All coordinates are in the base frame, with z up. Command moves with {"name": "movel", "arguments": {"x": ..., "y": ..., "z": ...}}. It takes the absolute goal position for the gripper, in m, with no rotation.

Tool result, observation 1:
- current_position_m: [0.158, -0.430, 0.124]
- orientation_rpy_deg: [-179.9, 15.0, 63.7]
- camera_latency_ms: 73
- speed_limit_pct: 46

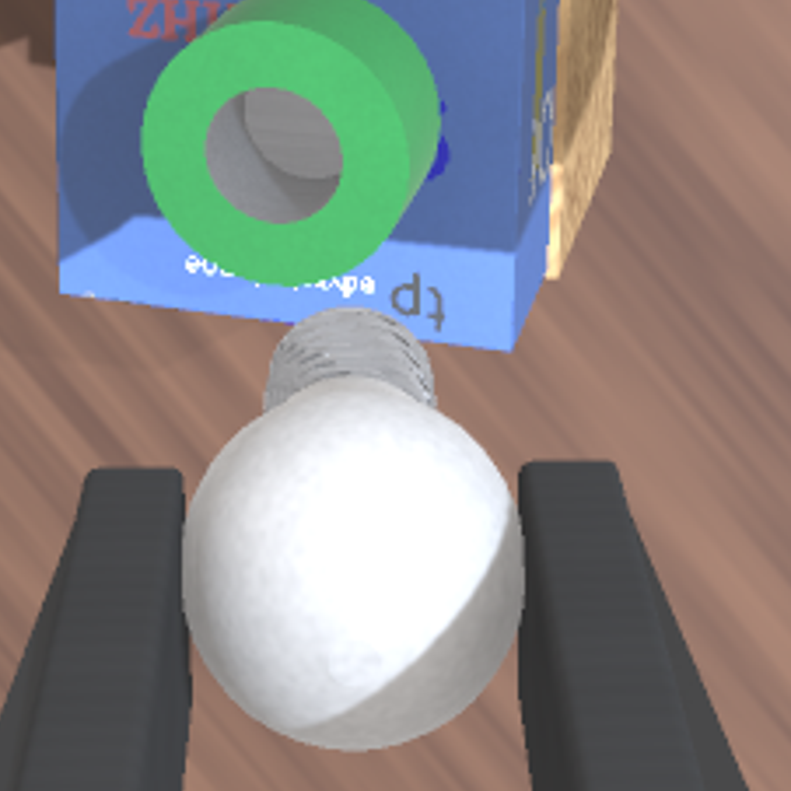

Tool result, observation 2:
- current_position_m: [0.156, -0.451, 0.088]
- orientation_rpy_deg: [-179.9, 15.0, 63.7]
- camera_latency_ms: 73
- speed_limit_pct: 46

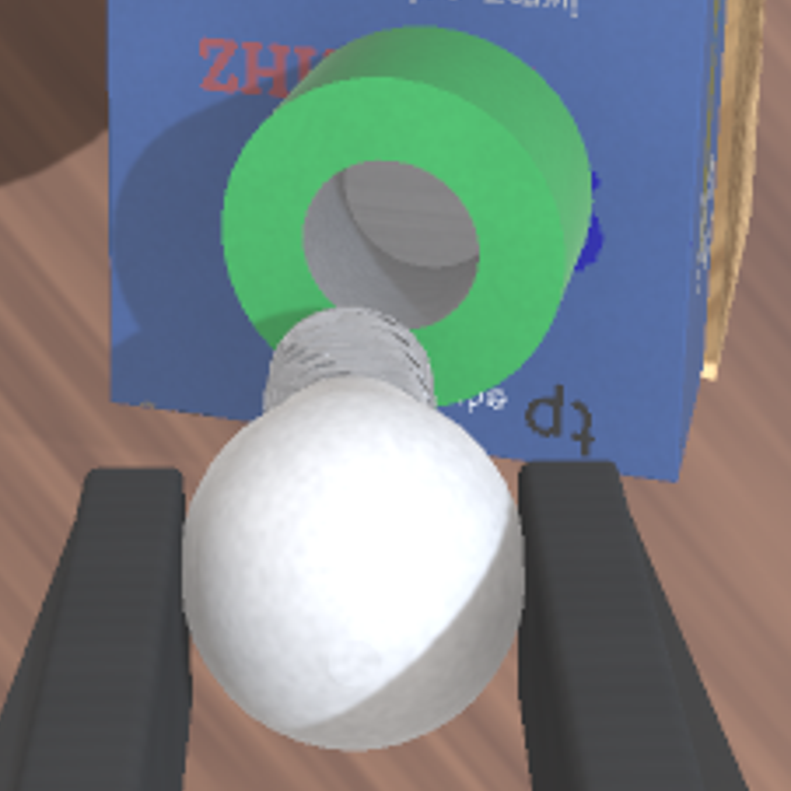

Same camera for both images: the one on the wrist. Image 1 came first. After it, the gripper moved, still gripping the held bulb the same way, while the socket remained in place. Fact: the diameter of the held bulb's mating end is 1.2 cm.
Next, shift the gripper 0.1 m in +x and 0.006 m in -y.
{"name": "movel", "arguments": {"x": 0.256, "y": -0.457, "z": 0.088}}
